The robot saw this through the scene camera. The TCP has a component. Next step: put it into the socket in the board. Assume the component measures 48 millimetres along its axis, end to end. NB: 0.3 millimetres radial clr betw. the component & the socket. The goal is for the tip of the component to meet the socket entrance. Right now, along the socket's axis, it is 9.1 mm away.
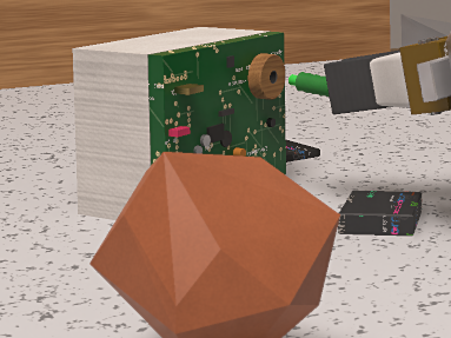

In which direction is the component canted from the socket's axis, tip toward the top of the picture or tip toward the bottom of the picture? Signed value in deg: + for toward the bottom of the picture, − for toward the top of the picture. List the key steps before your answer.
Tip at (291, 79)
10 mm back along its center line: (310, 83)
If it were straight, that would be at (311, 81)
The difference has a component of 2.1 px toward the bottom of the picture
At about 2.41 px/mm, that's 2.1 / 2.41 = 0.9 mm
Its rear end leans asin(0.9 / 10) = 5° that way, so its tip points toward the top of the picture
Final answer: -5
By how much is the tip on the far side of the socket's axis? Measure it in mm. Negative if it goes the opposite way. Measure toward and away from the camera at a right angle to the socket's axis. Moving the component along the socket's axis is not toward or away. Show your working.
Tip at (291, 79), socket at (273, 77)
Gap along the axis ≈ 9.1 mm
Pushed straight in, it lands at (273, 78)
Its miss has a component of 0.2 px to the far side
Scale that way ≈ 1.34 px/mm
Offset = 0.2 / 1.34 = 0.1 mm
Final answer: +0.1
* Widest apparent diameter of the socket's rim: 12 px
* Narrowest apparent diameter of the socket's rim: 7 px
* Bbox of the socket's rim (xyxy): [270, 71, 276, 83]
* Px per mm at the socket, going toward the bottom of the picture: 2.4
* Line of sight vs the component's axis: 53°
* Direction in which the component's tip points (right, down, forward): [-0.82, -0.12, 0.55]
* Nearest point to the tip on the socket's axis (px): (291, 78)
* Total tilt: 6°
